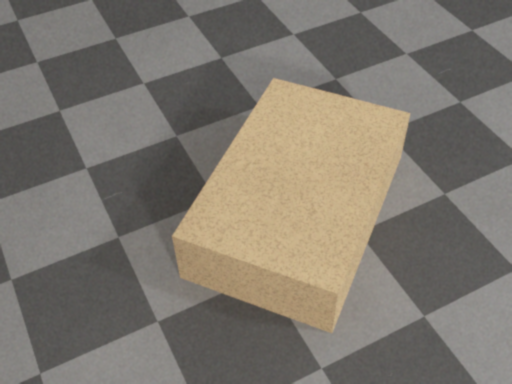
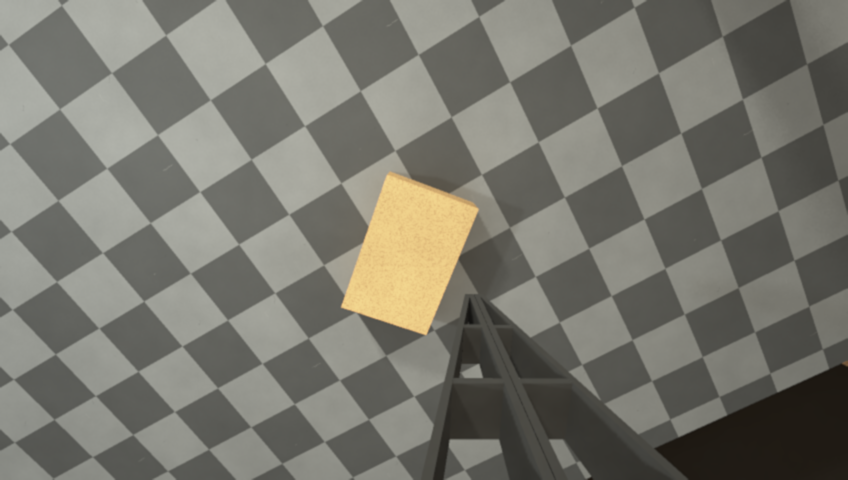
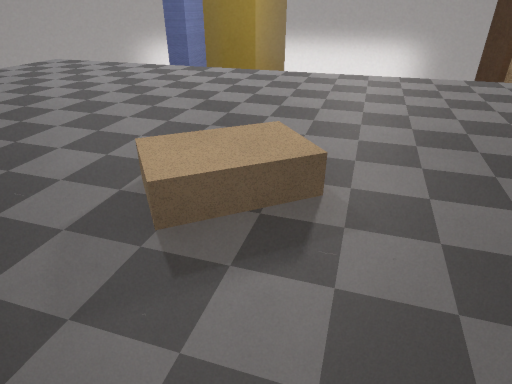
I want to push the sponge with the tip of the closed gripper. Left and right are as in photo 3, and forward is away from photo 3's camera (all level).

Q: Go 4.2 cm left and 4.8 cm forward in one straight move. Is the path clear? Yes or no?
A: Yes
